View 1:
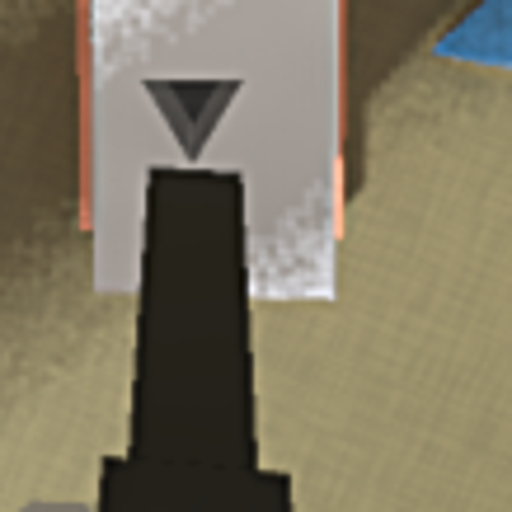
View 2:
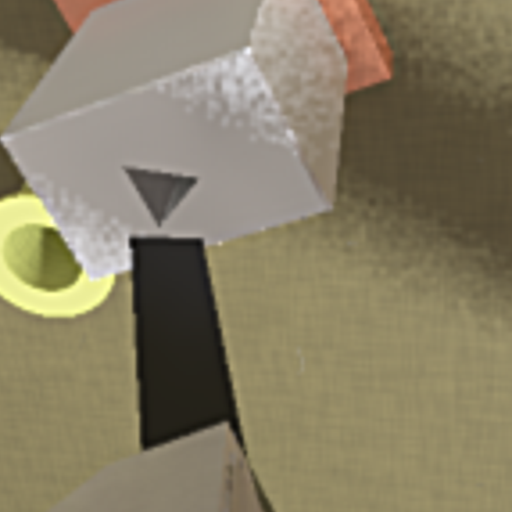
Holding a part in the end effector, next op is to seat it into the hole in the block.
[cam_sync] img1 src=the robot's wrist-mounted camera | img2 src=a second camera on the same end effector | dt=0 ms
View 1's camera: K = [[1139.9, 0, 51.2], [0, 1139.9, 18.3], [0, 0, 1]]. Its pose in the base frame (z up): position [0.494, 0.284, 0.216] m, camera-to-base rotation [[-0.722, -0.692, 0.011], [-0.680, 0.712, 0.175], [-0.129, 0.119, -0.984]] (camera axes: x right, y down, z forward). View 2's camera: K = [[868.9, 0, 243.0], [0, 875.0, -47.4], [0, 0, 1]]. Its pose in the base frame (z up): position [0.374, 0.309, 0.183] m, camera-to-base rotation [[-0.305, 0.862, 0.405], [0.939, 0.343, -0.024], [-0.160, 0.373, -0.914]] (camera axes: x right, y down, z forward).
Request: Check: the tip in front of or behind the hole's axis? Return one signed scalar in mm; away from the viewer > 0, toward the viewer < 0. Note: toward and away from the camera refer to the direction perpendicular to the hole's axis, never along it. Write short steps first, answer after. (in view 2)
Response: Tip at (163, 253), hole at (160, 191)
Gap along the axis ≈ 18.0 mm
Pushed straight in, it lands at (189, 180)
Its miss has a component of 20.7 px toward the viewer
Scale that way ≈ 4.72 px/mm
Offset = 20.7 / 4.72 = 4.4 mm
Final answer: -4.4
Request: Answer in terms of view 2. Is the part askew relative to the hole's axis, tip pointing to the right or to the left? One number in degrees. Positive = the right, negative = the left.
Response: -14
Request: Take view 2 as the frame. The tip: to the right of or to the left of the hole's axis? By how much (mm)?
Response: Right, 4.0 mm
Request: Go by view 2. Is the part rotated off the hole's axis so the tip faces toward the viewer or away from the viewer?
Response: Away
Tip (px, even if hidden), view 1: (193, 187)
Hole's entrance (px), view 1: (192, 109)
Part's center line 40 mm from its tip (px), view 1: (191, 451)
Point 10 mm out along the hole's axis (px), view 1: (191, 124)
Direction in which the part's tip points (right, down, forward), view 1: [0.12, -0.45, 0.88]
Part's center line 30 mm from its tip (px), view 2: (180, 396)
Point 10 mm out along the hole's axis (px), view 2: (145, 229)
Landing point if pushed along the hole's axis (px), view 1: (194, 152)
